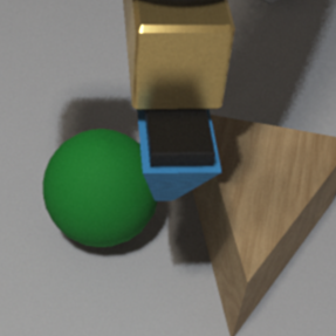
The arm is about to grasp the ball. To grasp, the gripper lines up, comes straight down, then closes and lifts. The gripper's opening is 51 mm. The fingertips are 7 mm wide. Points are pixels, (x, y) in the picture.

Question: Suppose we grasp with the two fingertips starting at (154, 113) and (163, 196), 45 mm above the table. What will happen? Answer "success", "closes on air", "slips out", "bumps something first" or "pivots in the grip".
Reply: closes on air
